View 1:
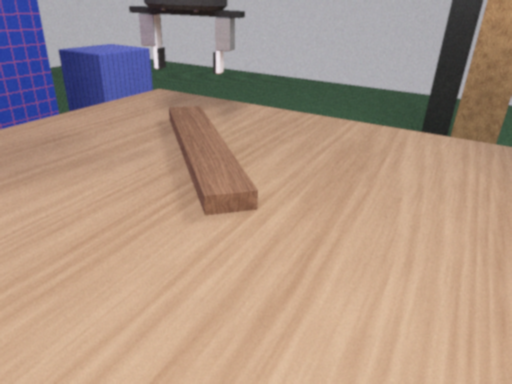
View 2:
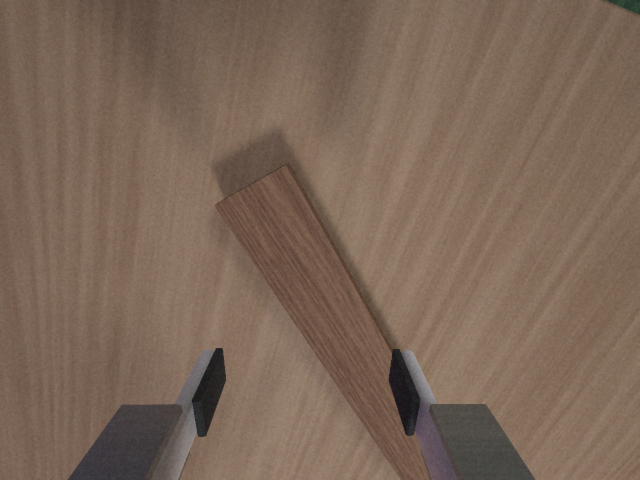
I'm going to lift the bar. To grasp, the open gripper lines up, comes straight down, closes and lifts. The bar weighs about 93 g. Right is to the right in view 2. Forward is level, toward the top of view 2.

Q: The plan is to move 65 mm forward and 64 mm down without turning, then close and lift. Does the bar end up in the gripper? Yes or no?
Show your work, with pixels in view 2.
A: Open fingertips: (247, 157) and (367, 161)
Their height above the table: 6 mm
Way in: clear.
The fingers overlap it by 9 mm from their tips.
They meet a corner or a slope.
That's too steep for friction to hold.
Answer: No
